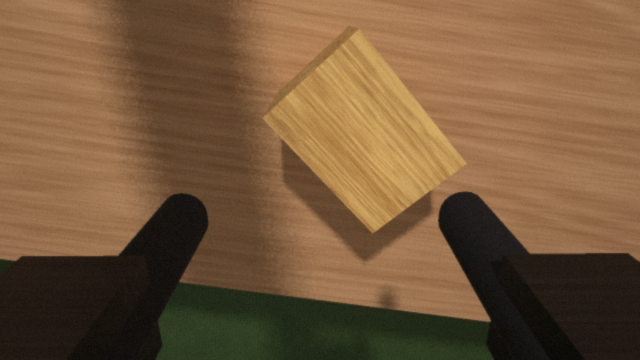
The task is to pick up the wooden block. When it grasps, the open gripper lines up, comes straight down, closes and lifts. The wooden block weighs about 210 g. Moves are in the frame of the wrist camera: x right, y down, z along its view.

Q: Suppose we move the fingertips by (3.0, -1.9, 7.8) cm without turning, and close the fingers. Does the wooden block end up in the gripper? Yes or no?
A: No
